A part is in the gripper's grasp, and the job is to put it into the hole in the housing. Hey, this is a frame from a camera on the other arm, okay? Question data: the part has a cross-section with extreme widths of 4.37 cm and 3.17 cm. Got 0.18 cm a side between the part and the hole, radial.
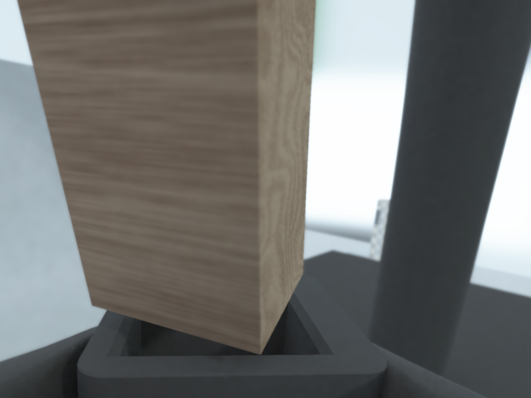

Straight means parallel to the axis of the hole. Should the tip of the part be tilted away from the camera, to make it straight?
No
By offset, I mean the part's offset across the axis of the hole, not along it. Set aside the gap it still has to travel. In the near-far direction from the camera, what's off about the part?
It's too near the camera.
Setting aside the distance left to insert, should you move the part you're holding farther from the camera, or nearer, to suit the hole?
Farther
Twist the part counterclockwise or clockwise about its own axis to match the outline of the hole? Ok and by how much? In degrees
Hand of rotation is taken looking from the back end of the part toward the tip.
29.7 degrees counterclockwise
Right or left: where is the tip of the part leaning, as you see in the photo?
right
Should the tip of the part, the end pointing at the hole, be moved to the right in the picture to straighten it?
No
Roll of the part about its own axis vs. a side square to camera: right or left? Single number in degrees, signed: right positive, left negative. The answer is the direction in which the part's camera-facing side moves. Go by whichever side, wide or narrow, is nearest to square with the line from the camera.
-31.7
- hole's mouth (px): [220, 317]
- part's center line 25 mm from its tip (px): [195, 197]
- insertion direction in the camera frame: [-0.06, 0.98, 0.20]
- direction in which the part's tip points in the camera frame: [0.02, 0.90, 0.43]
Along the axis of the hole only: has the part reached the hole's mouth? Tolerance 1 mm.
no
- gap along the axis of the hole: 10.0 mm
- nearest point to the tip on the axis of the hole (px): [221, 282]
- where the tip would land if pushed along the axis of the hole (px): [201, 325]
